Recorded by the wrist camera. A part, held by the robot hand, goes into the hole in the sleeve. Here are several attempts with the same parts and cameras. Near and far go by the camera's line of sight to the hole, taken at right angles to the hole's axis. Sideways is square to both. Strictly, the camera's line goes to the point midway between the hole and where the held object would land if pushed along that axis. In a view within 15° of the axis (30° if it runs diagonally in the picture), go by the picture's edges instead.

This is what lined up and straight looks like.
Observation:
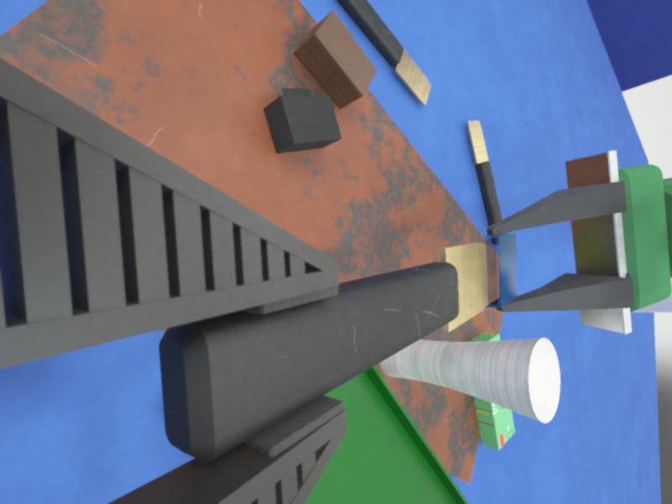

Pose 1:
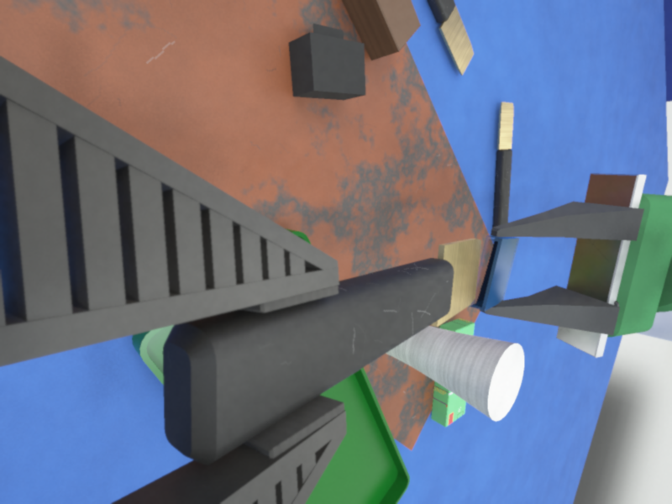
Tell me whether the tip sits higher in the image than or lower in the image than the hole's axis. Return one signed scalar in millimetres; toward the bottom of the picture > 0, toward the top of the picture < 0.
-2.6

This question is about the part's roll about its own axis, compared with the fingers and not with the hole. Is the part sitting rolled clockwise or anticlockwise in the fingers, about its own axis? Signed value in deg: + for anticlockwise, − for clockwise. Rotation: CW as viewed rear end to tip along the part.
-8

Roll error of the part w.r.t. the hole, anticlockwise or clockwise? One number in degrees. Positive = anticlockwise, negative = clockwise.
6

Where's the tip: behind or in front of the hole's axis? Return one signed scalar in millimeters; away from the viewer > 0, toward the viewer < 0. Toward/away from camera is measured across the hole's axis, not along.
1.5

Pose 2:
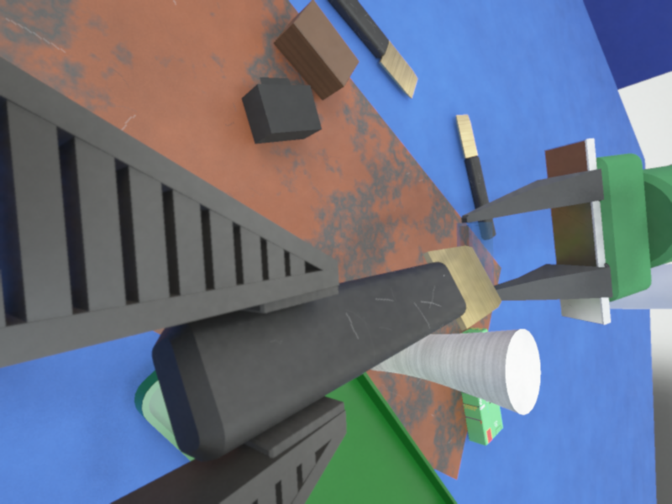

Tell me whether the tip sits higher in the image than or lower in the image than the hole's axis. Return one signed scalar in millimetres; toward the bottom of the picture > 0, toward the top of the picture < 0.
7.9

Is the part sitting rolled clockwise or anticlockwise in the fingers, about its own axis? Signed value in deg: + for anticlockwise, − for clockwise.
27

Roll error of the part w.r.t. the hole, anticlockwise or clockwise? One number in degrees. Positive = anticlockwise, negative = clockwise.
27

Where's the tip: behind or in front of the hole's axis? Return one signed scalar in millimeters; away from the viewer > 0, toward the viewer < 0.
-5.7

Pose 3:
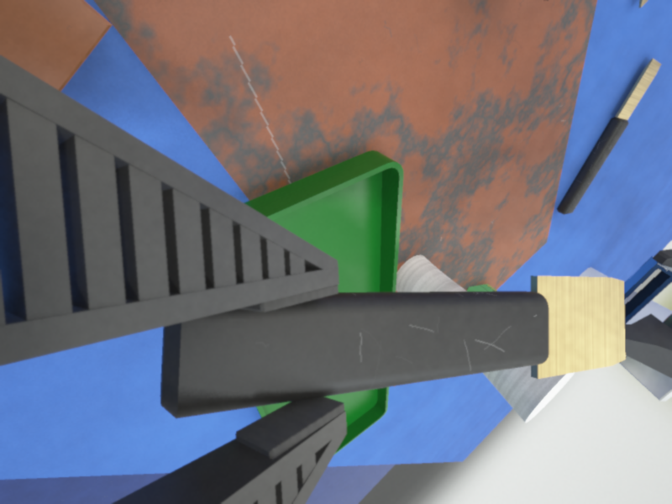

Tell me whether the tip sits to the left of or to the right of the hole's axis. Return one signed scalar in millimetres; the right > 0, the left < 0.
-1.5

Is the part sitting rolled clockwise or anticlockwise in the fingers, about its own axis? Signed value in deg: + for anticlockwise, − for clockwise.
3

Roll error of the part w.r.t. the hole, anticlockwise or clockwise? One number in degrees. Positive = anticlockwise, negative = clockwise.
40

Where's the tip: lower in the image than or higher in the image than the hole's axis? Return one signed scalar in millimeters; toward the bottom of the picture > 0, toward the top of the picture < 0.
2.9
